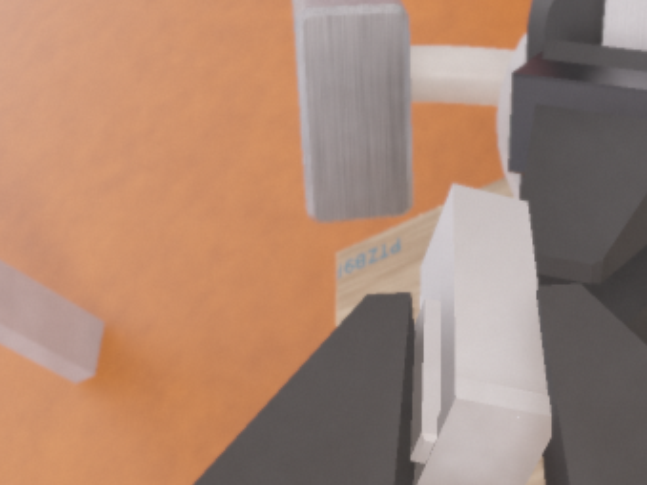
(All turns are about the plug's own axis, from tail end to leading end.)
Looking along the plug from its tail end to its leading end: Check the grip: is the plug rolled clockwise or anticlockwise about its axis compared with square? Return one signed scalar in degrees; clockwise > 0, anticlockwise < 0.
19.7
